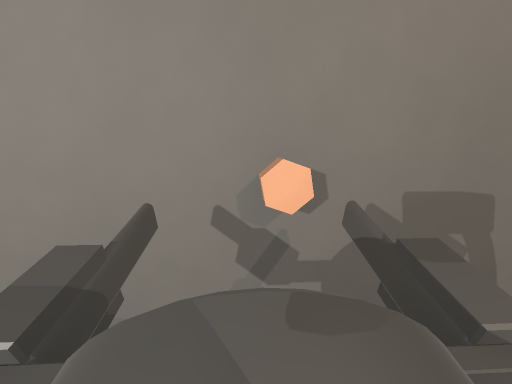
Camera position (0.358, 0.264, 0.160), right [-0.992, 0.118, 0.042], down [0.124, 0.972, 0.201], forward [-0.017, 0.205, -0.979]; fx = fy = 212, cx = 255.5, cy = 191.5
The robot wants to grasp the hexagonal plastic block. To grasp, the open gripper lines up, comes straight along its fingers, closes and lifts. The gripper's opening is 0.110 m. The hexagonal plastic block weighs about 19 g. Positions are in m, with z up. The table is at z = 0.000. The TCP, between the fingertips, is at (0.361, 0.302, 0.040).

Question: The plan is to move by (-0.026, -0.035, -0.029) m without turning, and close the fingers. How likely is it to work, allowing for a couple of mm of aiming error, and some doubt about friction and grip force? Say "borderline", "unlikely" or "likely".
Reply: unlikely

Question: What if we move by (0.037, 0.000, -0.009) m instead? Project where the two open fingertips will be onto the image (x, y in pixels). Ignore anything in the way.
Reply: (102, 218) and (279, 215)

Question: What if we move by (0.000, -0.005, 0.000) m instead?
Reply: (155, 207) and (342, 205)
